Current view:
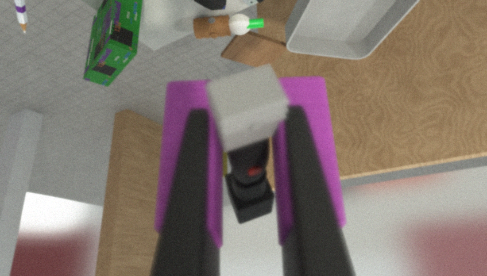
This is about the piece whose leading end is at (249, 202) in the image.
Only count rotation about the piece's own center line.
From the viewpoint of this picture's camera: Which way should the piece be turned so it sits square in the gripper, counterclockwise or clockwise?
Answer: Clockwise
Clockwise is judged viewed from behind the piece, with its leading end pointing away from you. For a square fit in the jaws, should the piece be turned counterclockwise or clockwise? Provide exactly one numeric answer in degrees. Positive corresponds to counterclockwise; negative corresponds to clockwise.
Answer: -19
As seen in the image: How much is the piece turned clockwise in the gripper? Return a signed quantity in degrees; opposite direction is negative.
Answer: -19
